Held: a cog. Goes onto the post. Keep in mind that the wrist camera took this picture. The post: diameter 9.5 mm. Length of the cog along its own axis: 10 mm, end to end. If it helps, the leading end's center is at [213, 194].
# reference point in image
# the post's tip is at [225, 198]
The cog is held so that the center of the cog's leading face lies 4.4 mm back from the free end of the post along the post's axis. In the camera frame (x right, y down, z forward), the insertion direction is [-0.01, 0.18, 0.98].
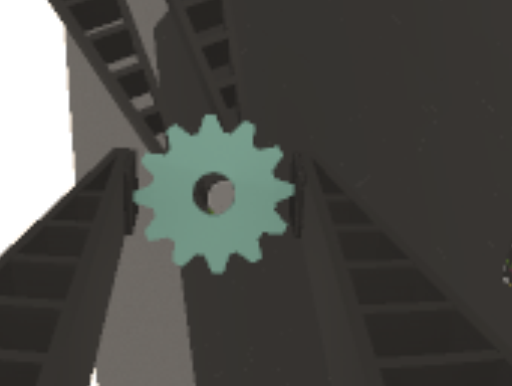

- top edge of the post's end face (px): [225, 183]
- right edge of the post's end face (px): [240, 198]

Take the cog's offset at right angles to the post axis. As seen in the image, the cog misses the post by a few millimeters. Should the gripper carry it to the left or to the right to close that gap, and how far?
To the right, 3.1 mm

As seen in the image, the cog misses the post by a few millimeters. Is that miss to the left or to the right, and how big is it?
To the left, 3.1 mm

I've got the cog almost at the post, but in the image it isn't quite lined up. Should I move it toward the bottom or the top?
bottom
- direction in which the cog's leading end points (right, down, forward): [-0.01, 0.18, 0.98]

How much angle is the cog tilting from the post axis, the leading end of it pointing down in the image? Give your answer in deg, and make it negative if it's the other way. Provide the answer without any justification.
0.0
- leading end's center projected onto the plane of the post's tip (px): [213, 194]
